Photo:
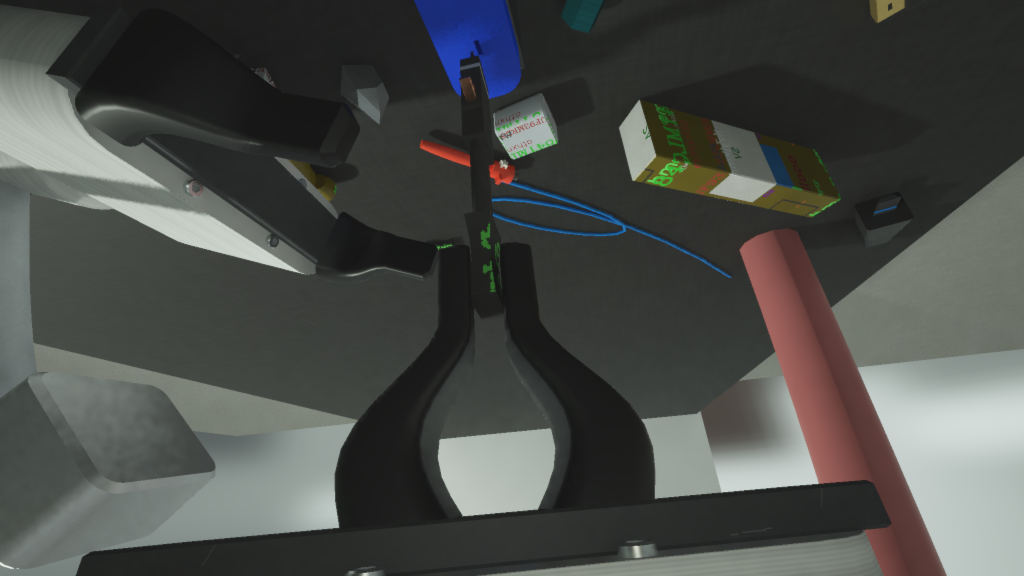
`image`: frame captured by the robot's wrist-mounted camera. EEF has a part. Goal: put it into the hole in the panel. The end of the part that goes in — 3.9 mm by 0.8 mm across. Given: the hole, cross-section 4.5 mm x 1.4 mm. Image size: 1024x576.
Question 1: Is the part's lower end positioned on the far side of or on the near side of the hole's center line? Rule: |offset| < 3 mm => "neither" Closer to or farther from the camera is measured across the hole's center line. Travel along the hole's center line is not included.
neither
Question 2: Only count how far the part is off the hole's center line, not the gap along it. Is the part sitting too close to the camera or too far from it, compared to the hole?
Too far
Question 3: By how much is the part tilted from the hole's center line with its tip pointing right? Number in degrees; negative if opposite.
-1
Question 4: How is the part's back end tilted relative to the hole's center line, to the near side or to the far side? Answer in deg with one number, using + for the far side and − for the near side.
-2
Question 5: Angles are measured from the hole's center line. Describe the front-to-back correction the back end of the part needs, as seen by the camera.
Leaning away from the camera
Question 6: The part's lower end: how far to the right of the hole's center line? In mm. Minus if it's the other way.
-2
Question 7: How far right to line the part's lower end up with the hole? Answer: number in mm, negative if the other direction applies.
+2
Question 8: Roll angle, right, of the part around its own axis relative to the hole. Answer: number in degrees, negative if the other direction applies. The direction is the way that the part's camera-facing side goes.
+4
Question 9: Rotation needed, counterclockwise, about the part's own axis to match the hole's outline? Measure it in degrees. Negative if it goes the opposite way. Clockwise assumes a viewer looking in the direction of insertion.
+4
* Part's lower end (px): (473, 57)
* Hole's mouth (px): (478, 47)
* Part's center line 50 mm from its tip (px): (481, 186)
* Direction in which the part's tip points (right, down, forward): [-0.08, -0.88, 0.47]
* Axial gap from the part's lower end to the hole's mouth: 2 mm
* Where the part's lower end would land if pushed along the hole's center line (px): (473, 54)
